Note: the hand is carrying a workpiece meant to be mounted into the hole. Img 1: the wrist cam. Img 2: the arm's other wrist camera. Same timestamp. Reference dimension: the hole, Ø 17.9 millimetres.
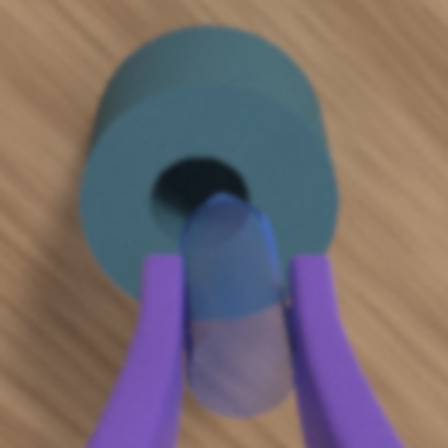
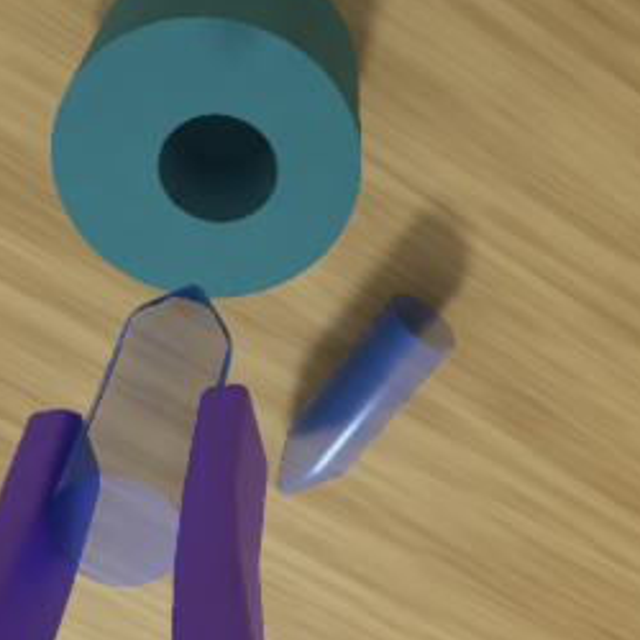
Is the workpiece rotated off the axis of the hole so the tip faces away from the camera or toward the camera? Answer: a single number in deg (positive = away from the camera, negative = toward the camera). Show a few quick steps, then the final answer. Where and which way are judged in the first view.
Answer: If it were straight, the workpiece would be seen about 24° from end-on
It's seen about 27° from end-on
Its rear end leans 27 - 24 = 3° away from the camera, so its tip points toward the camera
=> -3
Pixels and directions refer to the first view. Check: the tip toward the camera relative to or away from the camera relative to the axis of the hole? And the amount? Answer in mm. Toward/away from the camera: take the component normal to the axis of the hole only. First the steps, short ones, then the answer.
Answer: The first view: tip at [221, 203], hole at [200, 202]
The second view: tip at [193, 295], hole at [217, 169]
Let g be the gap along the axis, d the offset away from the first view's camera, and s the offset to the right in the first view
s ≈ 3.7 mm
In the first view it looks 0.1 mm out along the axis: 0.41 g + 0.91 d - 0.02 s = 0.1
In the second view it looks 17.7 mm out along the axis: 0.45 g - 0.82 d + 0.36 s = 17.7
Solving: g = 20.2 mm, d = -8.9 mm
=> Toward, 8.9 mm
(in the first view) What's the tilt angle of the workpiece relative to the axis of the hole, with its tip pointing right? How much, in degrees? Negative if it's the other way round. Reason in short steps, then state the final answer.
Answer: Tip at [221, 203]
30 mm back along its center line: [233, 299]
If it were straight, that would be at [224, 291]
The difference has a component of 9.5 px right
At about 7.11 px/mm, that's 9.5 / 7.11 = 1.3 mm
Its rear end leans asin(1.3 / 30) = 2° that way, so its tip points left
=> -2
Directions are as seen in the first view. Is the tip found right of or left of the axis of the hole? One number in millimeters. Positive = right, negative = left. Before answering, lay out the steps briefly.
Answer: Tip at [221, 203], hole at [200, 202]
Gap along the axis ≈ 20.2 mm
Pushed straight in, it lands at [220, 156]
Its miss has a component of 20.9 px right
Scale that way ≈ 5.68 px/mm
Offset = 20.9 / 5.68 = 3.7 mm
=> 3.7
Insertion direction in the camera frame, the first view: [0.00, -0.43, 0.90]
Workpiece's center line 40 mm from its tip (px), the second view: [132, 480]
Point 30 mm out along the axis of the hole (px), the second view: [196, 273]
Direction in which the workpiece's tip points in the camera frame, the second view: [0.08, -0.43, 0.90]
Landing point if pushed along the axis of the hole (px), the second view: [207, 225]
